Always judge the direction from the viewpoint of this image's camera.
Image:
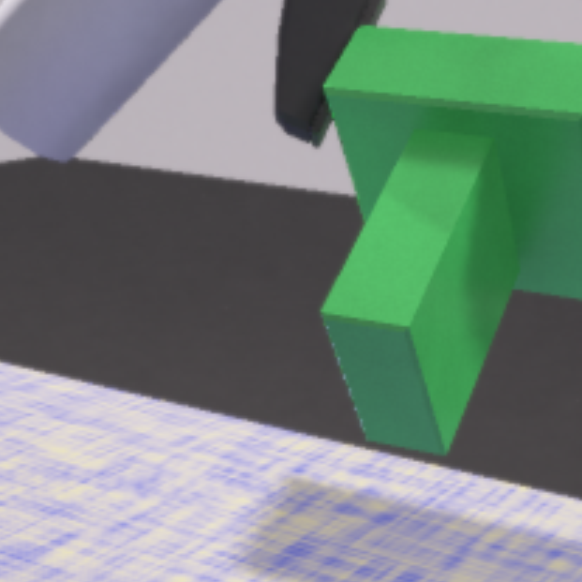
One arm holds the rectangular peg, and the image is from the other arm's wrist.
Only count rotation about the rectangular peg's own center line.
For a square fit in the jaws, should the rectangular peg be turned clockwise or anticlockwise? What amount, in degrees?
25° clockwise
